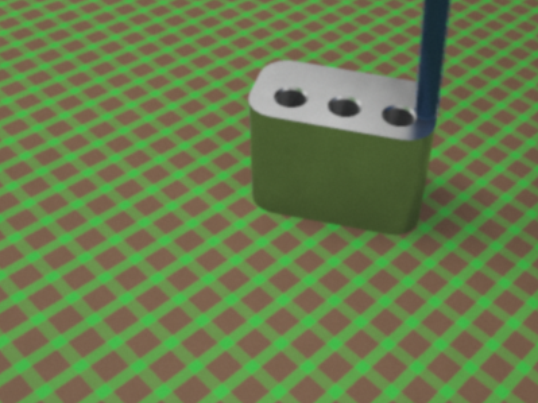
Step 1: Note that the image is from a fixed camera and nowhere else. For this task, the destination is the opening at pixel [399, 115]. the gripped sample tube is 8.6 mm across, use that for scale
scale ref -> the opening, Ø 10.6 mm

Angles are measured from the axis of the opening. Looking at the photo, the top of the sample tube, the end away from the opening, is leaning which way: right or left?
left
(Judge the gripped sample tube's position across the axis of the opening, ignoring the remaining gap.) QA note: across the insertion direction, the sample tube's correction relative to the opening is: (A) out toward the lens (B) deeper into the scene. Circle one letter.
A
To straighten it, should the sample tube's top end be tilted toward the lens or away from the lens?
Away from the lens, 6 degrees.
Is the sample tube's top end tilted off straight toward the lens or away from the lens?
Toward the lens, 6 degrees.
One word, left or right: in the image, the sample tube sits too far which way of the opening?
right
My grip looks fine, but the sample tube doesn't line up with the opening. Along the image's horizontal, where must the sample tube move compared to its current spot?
To the left of it.
